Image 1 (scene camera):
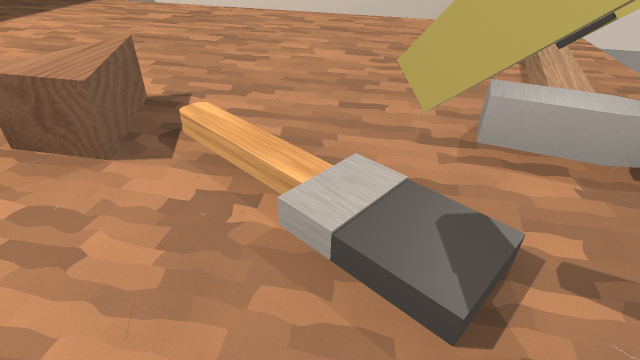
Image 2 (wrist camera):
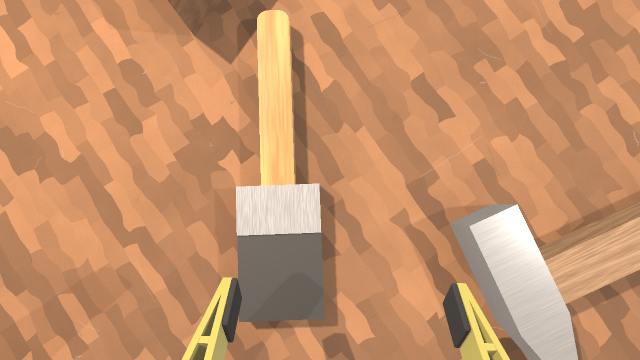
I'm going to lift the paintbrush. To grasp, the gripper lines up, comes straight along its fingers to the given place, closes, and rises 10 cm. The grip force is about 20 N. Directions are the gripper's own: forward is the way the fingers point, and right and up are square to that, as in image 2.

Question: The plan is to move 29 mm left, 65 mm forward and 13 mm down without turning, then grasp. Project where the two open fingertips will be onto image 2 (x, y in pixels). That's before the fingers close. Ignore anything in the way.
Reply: (213, 193) and (357, 197)

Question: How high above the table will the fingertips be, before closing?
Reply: 8 mm

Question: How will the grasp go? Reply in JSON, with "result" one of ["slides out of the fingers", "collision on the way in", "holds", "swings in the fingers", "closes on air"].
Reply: {"result": "holds"}

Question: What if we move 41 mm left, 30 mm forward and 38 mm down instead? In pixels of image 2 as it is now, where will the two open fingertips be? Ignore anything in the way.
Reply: (182, 274) and (334, 278)
